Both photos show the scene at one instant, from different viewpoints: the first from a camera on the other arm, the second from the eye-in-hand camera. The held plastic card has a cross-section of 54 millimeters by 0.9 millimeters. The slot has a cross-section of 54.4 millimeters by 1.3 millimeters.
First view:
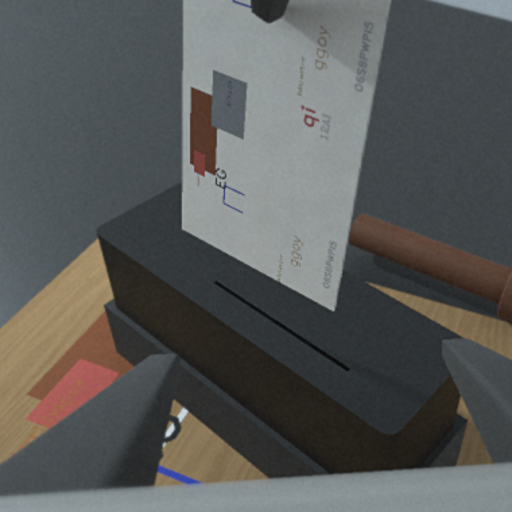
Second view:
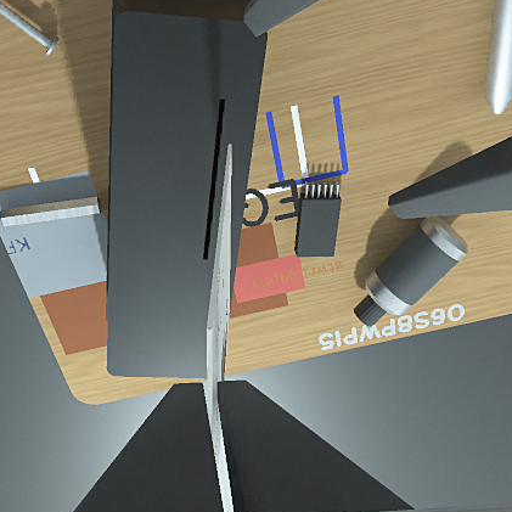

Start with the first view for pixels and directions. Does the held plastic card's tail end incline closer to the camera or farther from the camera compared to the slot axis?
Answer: Farther

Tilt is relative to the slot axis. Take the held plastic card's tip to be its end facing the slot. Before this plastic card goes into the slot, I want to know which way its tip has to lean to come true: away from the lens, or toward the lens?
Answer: Away from the lens
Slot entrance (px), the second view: x=213, y=184
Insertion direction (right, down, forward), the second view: [-0.08, -0.54, 0.84]
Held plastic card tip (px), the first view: x=254, y=267

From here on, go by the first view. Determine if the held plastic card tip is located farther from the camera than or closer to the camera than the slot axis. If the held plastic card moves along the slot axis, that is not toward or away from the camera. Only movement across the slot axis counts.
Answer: Farther
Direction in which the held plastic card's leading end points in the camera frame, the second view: [0.05, -0.50, 0.86]
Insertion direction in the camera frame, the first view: [-0.01, 0.77, 0.63]
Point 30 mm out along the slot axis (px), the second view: x=221, y=233
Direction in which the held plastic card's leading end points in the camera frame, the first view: [-0.13, 0.82, 0.56]

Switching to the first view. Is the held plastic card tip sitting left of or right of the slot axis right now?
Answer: Left
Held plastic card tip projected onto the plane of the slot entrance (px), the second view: x=222, y=199
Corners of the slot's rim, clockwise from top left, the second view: x=220, y=102, x=224, y=103, x=207, y=256, x=203, y=256

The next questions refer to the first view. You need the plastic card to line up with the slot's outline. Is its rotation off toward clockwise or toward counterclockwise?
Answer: It's off toward counterclockwise.

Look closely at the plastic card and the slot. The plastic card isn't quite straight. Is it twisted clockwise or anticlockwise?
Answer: anticlockwise

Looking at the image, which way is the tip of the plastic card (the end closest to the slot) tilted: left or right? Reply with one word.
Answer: left

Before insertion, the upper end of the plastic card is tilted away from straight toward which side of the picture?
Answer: Right
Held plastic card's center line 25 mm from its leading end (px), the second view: x=225, y=277
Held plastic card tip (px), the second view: x=229, y=233
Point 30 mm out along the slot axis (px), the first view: x=274, y=244
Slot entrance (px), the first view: x=277, y=322
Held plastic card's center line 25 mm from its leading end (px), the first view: x=260, y=189
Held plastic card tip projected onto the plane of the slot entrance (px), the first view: x=257, y=320
